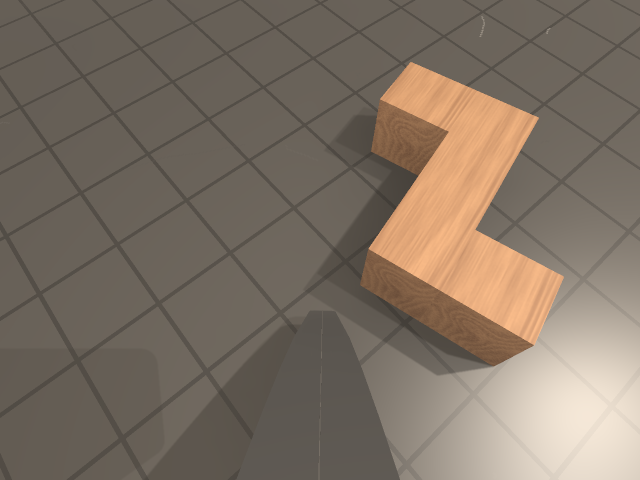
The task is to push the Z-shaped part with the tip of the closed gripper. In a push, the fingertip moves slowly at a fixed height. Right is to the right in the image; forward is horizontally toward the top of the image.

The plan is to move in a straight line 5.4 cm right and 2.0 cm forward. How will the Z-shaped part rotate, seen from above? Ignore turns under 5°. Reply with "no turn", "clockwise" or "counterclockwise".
counterclockwise
